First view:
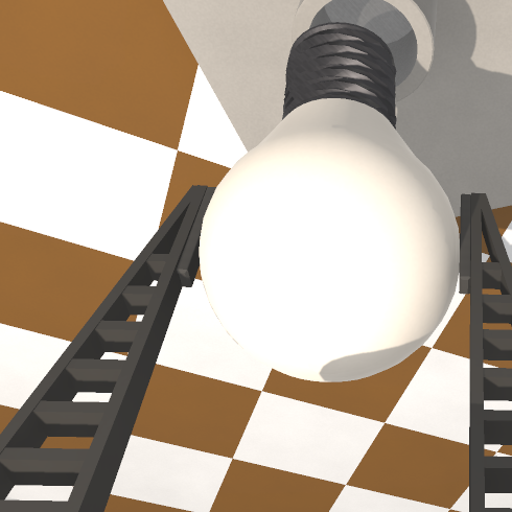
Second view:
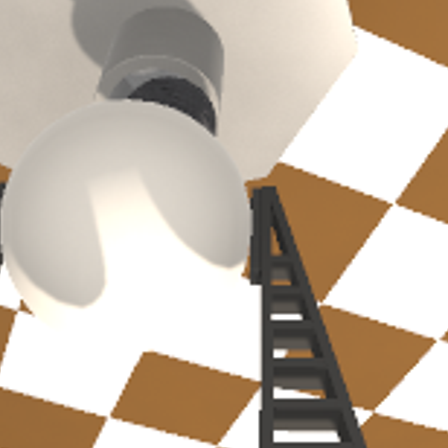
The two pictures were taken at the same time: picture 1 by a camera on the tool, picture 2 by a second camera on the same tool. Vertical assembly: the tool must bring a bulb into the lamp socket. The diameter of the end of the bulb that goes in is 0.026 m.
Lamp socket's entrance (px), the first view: x=363, y=46
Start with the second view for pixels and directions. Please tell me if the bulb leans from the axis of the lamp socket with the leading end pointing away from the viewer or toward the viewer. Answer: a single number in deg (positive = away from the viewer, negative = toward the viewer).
10
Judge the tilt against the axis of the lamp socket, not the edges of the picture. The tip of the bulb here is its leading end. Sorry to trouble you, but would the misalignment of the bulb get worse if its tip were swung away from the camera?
Yes
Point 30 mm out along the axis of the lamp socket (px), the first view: x=349, y=114
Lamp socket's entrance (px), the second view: x=156, y=111
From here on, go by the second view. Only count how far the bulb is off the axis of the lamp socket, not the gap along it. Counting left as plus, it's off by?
-4.1 mm
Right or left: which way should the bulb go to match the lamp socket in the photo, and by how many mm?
Left, 4.1 mm
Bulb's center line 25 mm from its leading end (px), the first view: x=338, y=138
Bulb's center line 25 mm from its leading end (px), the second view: x=153, y=159
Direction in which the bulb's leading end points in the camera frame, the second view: [0.05, -0.54, 0.84]
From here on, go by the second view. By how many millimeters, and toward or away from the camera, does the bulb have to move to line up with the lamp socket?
1.9 mm away from the camera.
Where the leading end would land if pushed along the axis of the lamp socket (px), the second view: x=172, y=107
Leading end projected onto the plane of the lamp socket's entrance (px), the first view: x=345, y=50
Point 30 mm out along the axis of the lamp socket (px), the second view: x=143, y=178
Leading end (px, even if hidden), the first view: x=342, y=63
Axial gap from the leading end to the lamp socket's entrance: 6.2 mm
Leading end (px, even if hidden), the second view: x=170, y=120
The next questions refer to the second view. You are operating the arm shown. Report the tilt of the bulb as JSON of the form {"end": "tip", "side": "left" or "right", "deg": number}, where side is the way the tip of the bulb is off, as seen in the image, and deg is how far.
{"end": "tip", "side": "right", "deg": 6}
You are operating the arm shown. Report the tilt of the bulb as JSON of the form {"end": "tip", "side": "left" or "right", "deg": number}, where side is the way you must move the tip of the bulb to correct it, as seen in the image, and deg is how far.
{"end": "tip", "side": "left", "deg": 6}
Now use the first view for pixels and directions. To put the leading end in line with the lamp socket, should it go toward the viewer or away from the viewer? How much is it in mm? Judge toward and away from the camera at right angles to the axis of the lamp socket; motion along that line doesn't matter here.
Toward, 2.2 mm
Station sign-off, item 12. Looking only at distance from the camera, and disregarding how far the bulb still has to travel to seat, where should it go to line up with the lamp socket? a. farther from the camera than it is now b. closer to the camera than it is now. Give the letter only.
b
